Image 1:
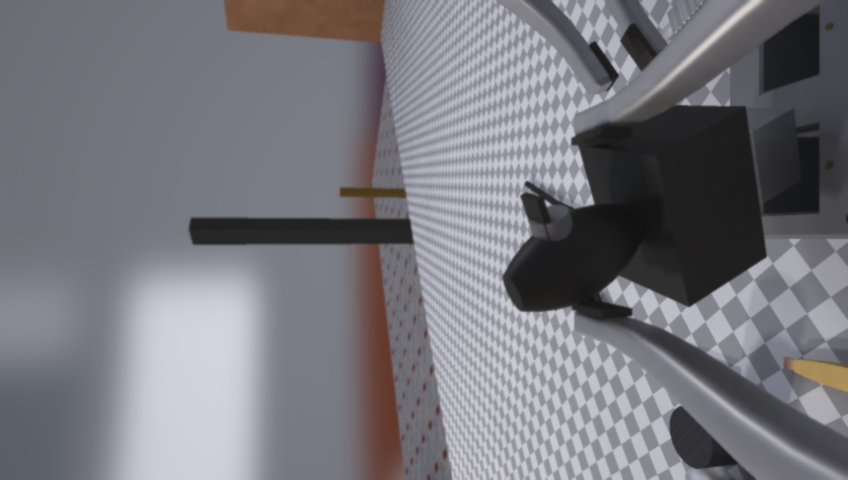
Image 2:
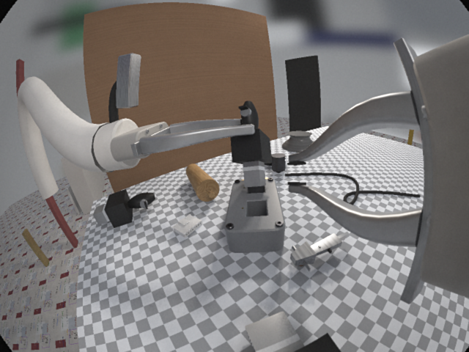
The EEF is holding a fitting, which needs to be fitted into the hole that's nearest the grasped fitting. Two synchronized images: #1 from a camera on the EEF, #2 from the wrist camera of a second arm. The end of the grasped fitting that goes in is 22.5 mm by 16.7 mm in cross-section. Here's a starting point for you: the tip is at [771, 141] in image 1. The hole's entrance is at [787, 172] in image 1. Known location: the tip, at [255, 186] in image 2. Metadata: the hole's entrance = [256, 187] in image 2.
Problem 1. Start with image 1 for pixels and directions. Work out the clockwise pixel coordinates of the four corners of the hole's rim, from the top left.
[761, 137], [817, 125], [816, 210], [761, 213]
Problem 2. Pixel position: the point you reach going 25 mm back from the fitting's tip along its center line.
[709, 178]
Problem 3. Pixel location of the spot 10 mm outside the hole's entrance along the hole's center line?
[760, 171]
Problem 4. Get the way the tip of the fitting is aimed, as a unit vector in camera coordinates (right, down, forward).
[0.86, -0.46, 0.20]
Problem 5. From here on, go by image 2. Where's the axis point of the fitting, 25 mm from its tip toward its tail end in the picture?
[253, 162]
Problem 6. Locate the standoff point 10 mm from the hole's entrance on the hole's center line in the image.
[255, 179]
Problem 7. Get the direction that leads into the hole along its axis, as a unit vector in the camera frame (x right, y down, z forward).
[0.10, 0.89, 0.44]
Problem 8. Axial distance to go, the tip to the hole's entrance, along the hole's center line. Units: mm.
6.0 mm
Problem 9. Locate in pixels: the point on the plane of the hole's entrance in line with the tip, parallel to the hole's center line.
[256, 191]
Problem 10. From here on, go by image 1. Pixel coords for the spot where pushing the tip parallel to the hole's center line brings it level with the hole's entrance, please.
[787, 142]
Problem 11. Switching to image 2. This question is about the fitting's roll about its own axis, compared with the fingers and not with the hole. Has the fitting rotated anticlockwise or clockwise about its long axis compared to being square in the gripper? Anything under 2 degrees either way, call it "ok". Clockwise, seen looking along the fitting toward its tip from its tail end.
clockwise
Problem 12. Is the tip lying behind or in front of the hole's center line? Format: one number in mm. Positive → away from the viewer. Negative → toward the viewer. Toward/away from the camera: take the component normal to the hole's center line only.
-9.0
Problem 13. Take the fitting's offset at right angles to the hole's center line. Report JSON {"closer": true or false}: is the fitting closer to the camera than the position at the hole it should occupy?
{"closer": true}
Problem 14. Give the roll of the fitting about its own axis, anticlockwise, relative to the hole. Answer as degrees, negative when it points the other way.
-16
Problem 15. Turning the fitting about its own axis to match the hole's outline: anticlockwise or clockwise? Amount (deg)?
anticlockwise, 16 degrees
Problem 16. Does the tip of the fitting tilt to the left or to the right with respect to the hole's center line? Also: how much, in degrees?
0 degrees
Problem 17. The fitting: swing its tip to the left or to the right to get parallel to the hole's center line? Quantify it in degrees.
0 degrees
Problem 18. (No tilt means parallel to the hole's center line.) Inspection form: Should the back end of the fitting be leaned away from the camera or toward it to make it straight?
The back end should be leaned 27° toward the camera.
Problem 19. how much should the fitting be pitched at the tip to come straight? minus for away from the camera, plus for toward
-27°
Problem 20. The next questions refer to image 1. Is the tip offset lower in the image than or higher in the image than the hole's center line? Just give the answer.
higher
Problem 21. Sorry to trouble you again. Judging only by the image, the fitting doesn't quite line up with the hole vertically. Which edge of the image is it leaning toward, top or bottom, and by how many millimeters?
Top, 8.9 mm
